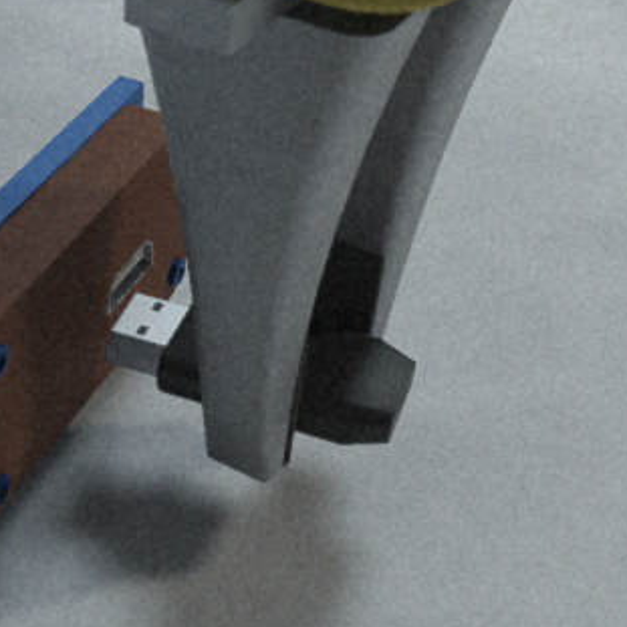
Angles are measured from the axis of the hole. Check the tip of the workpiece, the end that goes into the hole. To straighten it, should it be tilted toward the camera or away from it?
Away from it
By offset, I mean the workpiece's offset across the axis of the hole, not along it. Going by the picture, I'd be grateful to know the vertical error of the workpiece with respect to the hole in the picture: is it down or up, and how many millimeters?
Down, 7.5 mm
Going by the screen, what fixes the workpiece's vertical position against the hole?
Bring it higher
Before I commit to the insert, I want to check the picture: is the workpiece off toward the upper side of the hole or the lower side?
It's off toward the lower side in the picture.
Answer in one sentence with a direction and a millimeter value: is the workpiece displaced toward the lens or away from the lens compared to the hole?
It is displaced 8.1 mm toward the lens.
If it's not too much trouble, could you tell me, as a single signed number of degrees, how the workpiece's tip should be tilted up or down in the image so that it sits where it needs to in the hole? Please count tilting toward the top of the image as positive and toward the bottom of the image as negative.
+3°
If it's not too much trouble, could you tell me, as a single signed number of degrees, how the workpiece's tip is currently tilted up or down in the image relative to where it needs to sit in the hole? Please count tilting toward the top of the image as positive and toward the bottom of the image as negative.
-3°
